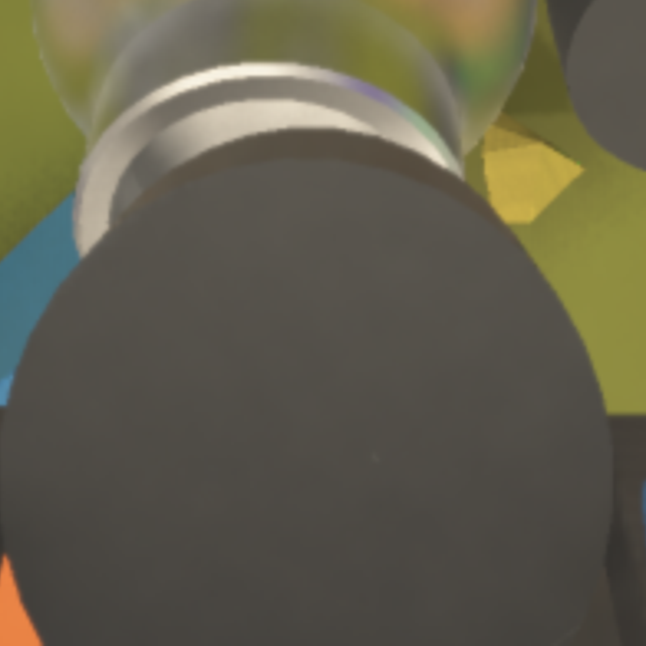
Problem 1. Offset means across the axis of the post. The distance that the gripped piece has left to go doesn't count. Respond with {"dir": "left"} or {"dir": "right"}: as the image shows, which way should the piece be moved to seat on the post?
{"dir": "left"}
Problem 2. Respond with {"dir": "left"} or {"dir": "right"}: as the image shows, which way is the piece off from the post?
{"dir": "right"}
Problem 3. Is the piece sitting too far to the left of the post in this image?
No
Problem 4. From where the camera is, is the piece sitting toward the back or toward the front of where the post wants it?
back
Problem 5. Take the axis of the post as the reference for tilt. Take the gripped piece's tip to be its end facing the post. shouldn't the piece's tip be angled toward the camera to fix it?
yes
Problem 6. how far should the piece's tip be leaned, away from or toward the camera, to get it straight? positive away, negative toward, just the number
-31°
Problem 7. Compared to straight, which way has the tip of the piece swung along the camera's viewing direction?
Away from the camera
